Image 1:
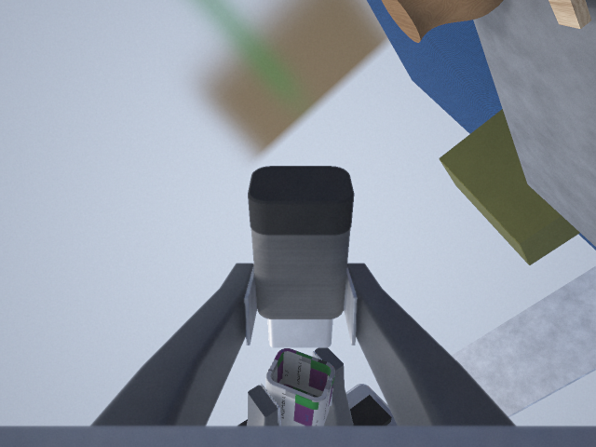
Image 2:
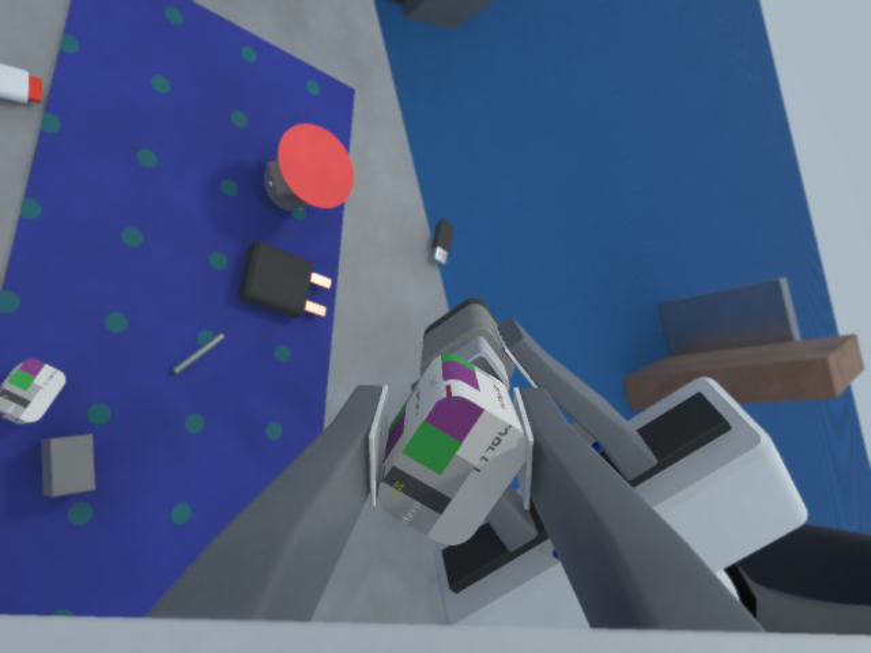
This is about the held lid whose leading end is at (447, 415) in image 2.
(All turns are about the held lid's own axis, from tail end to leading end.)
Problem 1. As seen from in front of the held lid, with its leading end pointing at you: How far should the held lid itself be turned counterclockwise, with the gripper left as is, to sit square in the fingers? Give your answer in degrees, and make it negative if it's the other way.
-32
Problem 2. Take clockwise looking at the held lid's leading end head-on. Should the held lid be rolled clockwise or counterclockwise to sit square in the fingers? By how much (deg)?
Clockwise, 32°
